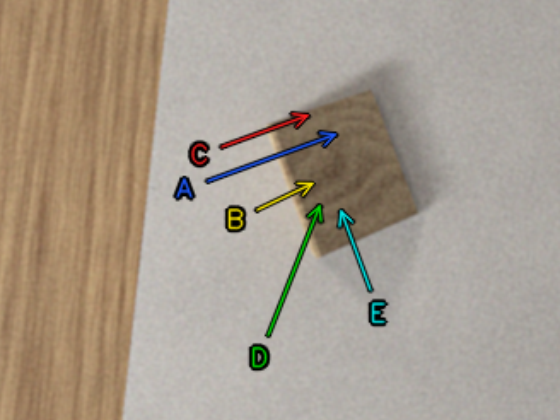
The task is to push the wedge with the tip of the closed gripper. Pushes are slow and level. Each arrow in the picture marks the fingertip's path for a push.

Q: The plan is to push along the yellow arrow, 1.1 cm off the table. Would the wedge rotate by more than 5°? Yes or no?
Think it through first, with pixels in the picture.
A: The push goes from (256, 209) to (312, 183).
In the picture, it goes mostly right.
The center of mass is at (328, 175).
The push's line passes through the center of mass.
Pushing right, through the center of mass, slides it with almost no turn.
Answer: No
